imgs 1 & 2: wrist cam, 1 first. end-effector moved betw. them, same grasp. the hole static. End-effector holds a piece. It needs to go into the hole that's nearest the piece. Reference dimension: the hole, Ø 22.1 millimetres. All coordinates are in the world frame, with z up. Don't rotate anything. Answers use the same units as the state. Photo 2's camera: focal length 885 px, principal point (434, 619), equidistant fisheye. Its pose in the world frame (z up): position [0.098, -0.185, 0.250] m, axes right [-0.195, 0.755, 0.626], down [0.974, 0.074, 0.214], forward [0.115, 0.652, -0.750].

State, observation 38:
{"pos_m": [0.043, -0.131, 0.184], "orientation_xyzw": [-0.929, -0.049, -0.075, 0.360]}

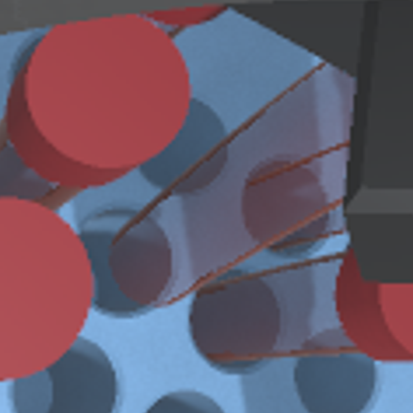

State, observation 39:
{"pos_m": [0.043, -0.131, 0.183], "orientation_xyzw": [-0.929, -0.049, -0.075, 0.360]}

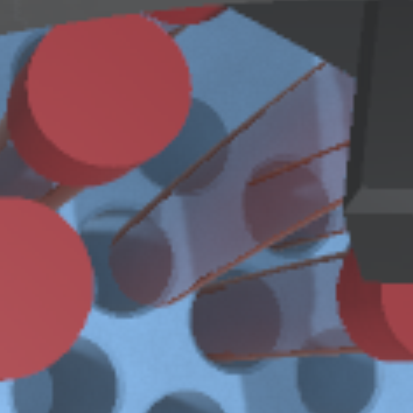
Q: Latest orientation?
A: [-0.929, -0.049, -0.075, 0.360]

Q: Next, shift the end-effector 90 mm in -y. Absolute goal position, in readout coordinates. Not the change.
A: [0.043, -0.221, 0.183]
